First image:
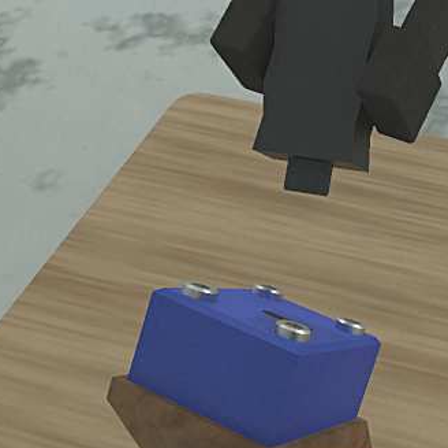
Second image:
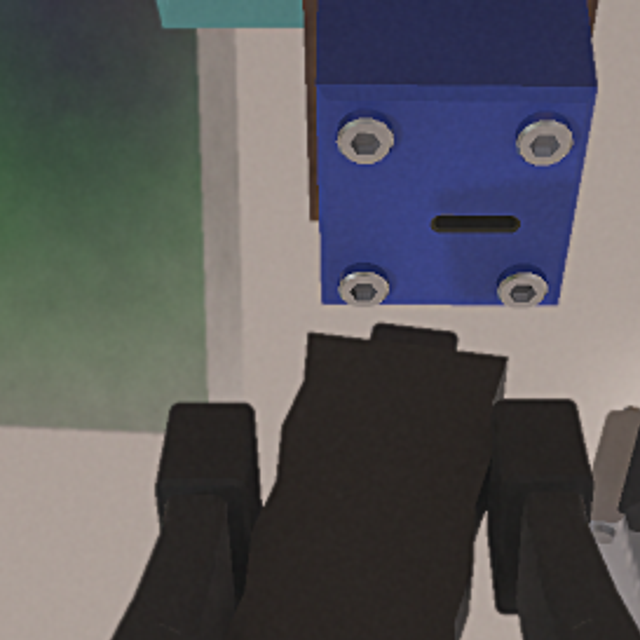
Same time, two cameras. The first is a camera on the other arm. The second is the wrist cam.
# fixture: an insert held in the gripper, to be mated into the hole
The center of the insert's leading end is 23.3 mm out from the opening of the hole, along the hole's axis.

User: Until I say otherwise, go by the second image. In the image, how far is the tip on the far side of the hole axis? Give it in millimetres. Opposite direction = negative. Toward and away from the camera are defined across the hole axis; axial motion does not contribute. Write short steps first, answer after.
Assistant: The second image: tip at (415, 331), hole at (475, 224)
The first image: tip at (305, 193), hole at (287, 320)
Let g be the gap along the axis, d the offset away from the second image's camera, and s the offset to the right in the second image
s ≈ -7.4 mm
In the second image it looks 10.7 mm out along the axis: 0.69 g + 0.72 d + 0.02 s = 10.7
In the first image it looks 24.7 mm out along the axis: 0.98 g - 0.19 d - 0.08 s = 24.7
Solving: g = 23.2 mm, d = -7.2 mm
Answer: -7.2

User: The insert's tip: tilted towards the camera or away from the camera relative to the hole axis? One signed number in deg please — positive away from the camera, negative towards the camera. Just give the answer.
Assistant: +4

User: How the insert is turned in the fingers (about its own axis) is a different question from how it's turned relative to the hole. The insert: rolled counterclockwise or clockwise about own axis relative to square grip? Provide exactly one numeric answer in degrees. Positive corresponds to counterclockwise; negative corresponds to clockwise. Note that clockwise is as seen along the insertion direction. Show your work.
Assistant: Across its tip, its midline runs from (375, 326) to (456, 336)
Square in the fingers, that would run from (375, 326) to (456, 336)
So it's rolled about 0°
Answer: 0

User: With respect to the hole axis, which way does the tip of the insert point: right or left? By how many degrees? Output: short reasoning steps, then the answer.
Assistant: Tip at (415, 331)
30 mm back along its center line: (368, 547)
If it were straight, that would be at (423, 562)
The difference has a component of 53.4 px left
At about 10.21 px/mm, that's 53.4 / 10.21 = 5.2 mm
Its tail end leans asin(5.2 / 30) = 10° that way, so its tip points right
Answer: Right, 10 degrees

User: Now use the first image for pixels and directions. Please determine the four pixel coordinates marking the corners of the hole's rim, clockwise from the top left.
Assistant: (262, 311), (268, 311), (312, 329), (307, 330)

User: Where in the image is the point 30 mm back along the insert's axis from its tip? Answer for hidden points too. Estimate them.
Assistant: (331, 39)

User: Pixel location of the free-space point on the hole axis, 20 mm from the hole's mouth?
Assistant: (319, 219)

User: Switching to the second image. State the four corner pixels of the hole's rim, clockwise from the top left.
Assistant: (434, 217), (517, 218), (515, 231), (433, 230)

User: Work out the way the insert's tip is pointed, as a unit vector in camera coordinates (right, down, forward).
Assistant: [0.17, -0.82, 0.55]

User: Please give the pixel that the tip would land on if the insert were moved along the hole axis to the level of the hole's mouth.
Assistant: (411, 181)

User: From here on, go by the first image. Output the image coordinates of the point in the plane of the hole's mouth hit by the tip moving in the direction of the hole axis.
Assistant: (270, 305)

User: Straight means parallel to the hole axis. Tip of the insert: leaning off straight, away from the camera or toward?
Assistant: Toward

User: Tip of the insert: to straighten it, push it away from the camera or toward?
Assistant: Away
